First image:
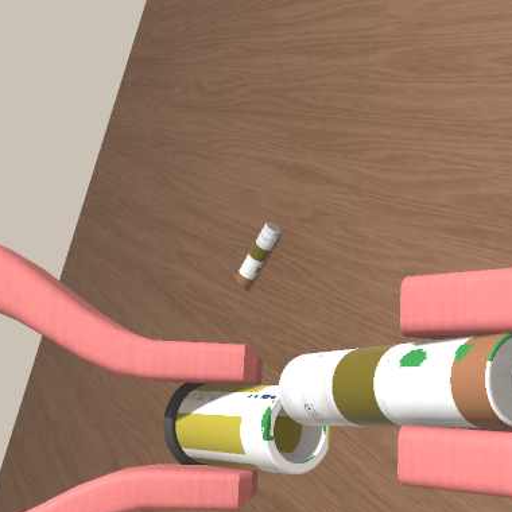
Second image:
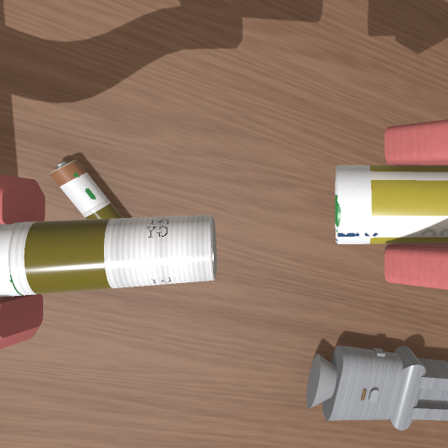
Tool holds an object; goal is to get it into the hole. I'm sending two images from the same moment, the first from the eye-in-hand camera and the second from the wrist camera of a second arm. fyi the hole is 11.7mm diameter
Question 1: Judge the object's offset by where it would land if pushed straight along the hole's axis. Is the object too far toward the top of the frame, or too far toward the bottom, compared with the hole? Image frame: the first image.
Too far toward the top
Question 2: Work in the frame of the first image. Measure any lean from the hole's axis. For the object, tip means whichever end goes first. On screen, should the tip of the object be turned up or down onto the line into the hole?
up
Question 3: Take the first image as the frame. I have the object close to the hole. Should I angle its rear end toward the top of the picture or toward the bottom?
Bottom
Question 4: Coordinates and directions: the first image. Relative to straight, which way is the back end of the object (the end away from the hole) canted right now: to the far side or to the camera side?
Camera side
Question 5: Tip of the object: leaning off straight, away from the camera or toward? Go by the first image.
Away
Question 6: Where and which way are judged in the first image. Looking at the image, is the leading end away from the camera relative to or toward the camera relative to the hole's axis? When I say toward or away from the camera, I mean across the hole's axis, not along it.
toward
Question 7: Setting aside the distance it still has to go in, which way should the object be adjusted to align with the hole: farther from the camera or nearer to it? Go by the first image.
Farther
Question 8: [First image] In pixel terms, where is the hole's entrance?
[300, 430]
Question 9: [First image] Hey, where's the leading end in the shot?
[309, 389]
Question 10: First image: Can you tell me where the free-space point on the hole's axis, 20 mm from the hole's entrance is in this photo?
[383, 436]
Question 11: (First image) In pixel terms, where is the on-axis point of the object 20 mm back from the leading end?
[391, 385]
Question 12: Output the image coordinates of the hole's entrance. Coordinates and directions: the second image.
[335, 204]
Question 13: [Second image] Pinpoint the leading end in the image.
[214, 247]
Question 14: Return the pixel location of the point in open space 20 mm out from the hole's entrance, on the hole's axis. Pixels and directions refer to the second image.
[227, 204]
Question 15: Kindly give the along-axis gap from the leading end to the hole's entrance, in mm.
18.8
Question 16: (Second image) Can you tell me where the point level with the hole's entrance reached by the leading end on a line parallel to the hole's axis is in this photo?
[334, 245]
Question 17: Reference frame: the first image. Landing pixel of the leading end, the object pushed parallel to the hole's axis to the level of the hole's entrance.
[231, 387]
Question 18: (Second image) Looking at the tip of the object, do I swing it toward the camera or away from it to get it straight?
Toward
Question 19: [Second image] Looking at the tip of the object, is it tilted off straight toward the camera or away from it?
Away
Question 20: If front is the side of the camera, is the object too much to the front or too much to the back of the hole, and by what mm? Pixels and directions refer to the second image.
Too much to the front, 14.3 mm.
